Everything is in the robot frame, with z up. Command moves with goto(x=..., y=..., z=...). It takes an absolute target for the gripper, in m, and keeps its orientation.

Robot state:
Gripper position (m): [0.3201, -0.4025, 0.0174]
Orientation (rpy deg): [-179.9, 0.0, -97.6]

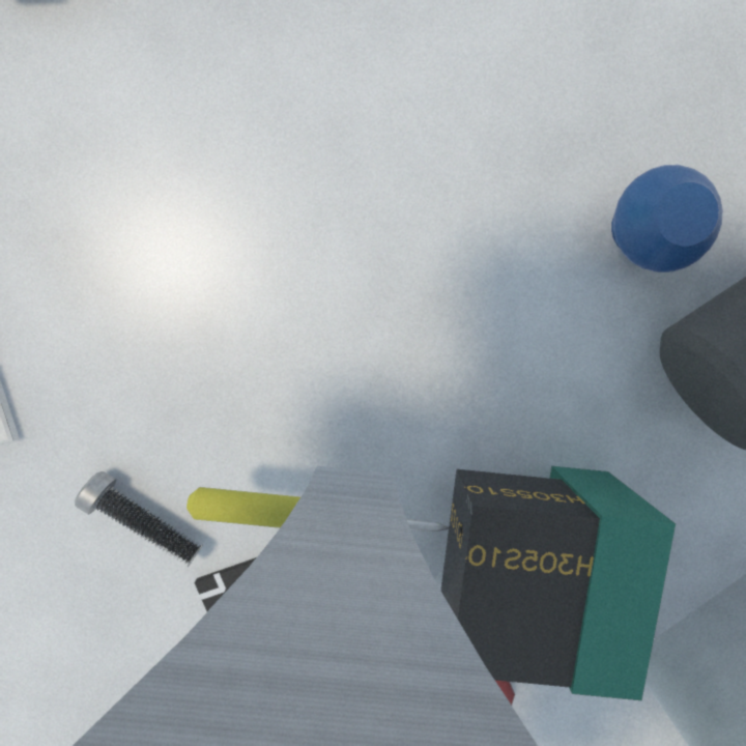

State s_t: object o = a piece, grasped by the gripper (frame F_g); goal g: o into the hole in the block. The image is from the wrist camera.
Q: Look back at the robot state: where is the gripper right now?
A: [0.3201, -0.4025, 0.0174]
